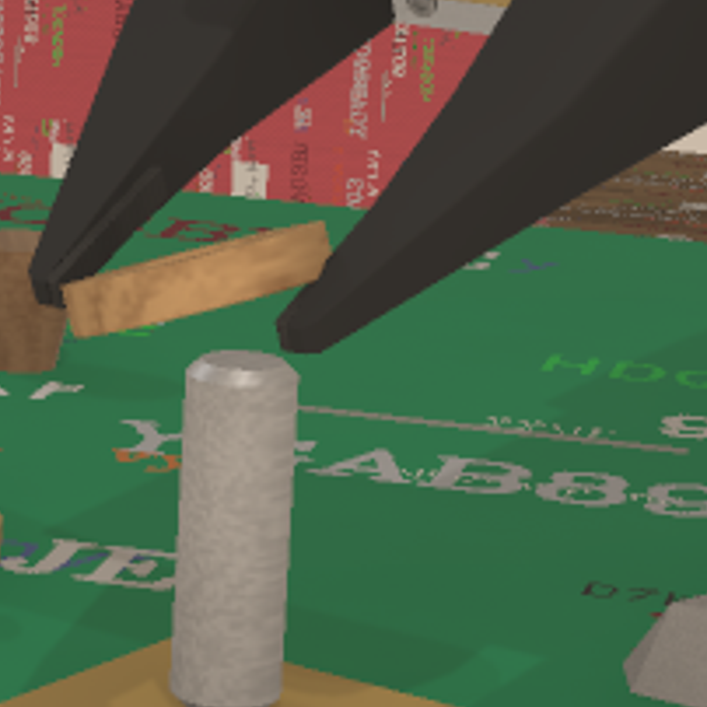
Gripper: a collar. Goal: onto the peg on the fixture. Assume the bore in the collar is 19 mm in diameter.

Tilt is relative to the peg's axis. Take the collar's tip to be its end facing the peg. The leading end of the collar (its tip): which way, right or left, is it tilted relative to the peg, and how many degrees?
Right, 17°
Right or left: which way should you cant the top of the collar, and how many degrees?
Right, 17 degrees
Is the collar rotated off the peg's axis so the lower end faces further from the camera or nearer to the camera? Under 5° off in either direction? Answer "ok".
Nearer
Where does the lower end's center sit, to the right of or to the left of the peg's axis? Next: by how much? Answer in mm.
Left, 5.7 mm
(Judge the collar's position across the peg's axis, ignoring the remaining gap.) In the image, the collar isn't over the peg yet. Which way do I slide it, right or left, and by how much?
Right, 5.7 mm
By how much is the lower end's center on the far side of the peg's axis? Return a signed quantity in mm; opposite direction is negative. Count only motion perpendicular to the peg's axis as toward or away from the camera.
-43.1
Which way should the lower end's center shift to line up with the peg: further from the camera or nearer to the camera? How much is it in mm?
Further, 43.1 mm
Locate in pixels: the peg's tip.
(243, 360)
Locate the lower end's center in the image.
(205, 304)
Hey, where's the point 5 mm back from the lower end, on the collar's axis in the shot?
(196, 268)
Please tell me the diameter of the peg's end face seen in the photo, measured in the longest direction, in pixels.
85 px
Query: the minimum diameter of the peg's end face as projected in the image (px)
20 px
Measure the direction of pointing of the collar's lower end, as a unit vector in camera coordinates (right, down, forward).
[0.24, 0.97, 0.00]
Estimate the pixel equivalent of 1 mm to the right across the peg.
6.9
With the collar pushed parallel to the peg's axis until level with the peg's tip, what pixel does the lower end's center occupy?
(198, 431)
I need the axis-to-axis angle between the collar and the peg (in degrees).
19°
